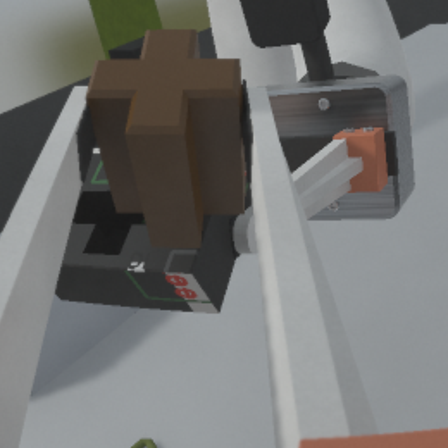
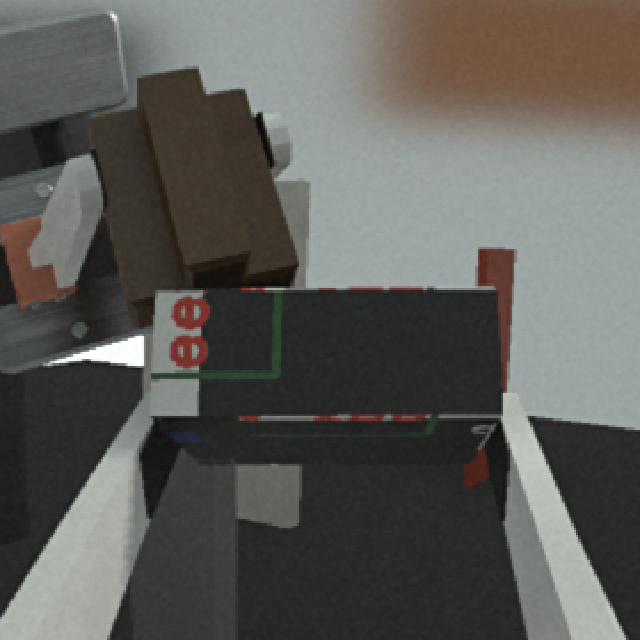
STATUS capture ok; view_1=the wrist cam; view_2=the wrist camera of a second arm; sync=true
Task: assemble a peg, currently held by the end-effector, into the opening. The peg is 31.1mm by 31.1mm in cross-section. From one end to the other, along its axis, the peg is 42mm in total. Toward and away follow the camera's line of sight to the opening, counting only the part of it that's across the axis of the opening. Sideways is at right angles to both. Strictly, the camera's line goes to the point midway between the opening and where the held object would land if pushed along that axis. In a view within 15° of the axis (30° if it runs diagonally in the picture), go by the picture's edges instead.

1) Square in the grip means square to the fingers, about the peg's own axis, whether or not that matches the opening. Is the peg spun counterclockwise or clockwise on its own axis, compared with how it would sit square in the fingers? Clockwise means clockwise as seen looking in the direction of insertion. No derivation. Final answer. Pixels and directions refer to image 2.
clockwise
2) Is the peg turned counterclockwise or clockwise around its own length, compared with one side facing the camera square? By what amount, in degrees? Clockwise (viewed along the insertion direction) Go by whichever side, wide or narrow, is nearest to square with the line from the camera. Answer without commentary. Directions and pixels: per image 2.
counterclockwise, 9 degrees
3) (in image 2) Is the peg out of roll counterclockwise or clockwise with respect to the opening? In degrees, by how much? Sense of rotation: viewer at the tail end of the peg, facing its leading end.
counterclockwise, 12 degrees
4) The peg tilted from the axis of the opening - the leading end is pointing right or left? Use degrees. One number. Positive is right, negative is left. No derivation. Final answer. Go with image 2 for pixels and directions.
+17
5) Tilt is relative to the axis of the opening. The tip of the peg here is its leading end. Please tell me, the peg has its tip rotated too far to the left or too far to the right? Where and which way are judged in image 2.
Too far to the right.
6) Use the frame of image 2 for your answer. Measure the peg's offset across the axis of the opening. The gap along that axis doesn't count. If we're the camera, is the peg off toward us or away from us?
away from us
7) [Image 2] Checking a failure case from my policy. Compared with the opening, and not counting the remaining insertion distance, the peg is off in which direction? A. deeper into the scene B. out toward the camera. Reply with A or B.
A
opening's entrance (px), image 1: (120, 207)
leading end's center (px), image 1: (182, 197)
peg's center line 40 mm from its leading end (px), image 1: (163, 79)
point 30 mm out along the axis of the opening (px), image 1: (68, 131)
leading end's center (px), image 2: (215, 301)
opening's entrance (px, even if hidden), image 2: (343, 333)
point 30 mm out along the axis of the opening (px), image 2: (343, 179)
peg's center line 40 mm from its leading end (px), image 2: (166, 120)
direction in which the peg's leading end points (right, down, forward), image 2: [0.31, 0.92, -0.23]
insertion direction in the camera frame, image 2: [0.01, 0.97, -0.25]
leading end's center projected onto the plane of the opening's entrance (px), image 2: (214, 339)
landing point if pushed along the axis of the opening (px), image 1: (193, 215)
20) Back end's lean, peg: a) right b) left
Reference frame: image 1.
a
